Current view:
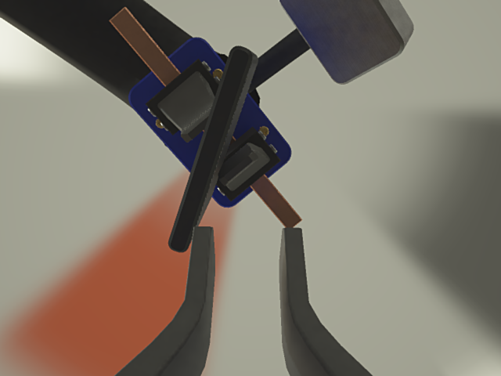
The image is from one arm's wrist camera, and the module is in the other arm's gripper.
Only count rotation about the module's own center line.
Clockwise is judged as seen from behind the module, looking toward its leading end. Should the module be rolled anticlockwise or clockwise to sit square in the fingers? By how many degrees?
Anticlockwise, 32.0°
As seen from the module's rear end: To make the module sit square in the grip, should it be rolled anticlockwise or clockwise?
Anticlockwise
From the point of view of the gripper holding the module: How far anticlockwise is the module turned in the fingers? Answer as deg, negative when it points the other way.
-32.0
